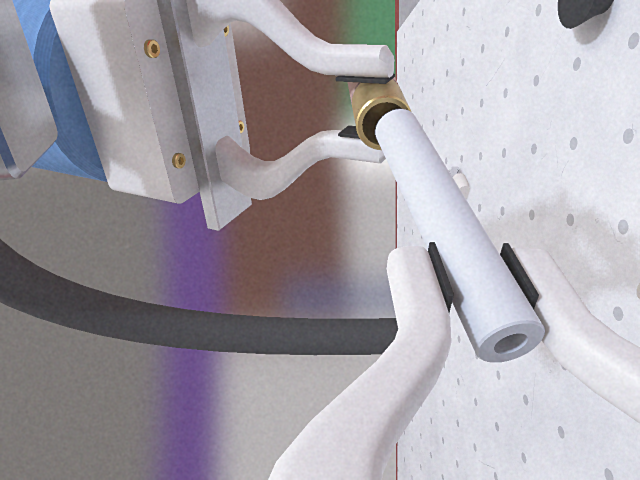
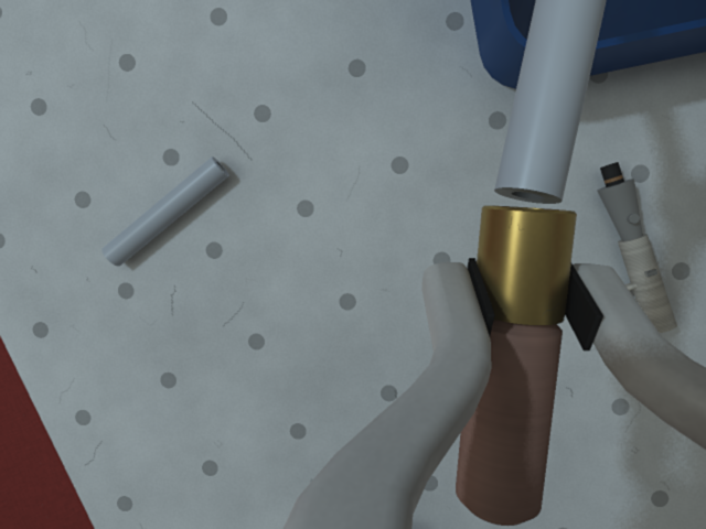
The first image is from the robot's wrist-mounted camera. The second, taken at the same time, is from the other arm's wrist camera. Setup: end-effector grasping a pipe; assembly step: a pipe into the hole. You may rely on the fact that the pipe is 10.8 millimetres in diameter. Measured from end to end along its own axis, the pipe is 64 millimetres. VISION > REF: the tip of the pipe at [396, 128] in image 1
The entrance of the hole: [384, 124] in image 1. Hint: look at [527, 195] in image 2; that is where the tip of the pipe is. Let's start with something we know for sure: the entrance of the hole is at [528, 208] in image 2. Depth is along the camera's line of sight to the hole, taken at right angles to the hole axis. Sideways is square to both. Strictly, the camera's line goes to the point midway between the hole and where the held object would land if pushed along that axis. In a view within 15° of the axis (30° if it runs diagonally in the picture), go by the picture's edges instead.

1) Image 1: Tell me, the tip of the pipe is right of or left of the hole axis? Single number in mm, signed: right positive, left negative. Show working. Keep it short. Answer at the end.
Leading end at [396, 128], hole at [384, 124]
Gap along the axis ≈ 1.9 mm
Pushed straight in, it lands at [395, 126]
Its miss has a component of 9.7 px right
Scale that way ≈ 4.06 px/mm
Offset = 9.7 / 4.06 = 2.4 mm
Answer: 2.4
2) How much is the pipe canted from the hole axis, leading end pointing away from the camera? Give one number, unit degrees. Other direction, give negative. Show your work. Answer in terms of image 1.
If it were straight, the pipe would be seen about 23° from end-on
It's seen about 35° from end-on
Its rear end leans 35 - 23 = 12° away from the camera, so its leading end points toward the camera
Answer: -12
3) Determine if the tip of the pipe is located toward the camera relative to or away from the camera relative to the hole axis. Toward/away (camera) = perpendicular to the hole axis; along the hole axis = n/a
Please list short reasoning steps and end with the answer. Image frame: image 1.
Image 1: leading end at [396, 128], hole at [384, 124]
Image 2: leading end at [527, 195], hole at [528, 208]
Let g be the gap along the axis, d the offset away from image 1's camera, and s the offset to the right in image 1
s ≈ 2.4 mm
In image 1 it looks 2.1 mm out along the axis: 0.38 g + 0.92 d - 0.02 s = 2.1
In image 2 it looks 2.0 mm out along the axis: 1.0 g + 0.01 d + 0.01 s = 2.0
Solving: g = 2.0 mm, d = 1.5 mm
Answer: Away
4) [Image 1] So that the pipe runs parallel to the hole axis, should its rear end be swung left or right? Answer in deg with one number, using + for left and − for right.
4
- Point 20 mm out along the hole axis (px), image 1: [395, 158]
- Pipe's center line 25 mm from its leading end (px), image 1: [428, 189]
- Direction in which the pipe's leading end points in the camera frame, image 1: [-0.16, -0.68, 0.72]
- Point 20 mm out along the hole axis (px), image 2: [542, 78]
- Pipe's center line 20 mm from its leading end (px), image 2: [553, 77]
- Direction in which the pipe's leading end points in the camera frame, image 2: [-0.21, 0.98, 0.00]
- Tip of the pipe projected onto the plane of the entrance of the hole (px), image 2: [526, 207]
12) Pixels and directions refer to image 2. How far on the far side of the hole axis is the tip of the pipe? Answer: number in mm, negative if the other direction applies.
2.8
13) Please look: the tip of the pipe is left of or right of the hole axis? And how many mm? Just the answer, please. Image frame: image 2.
0.3 mm left
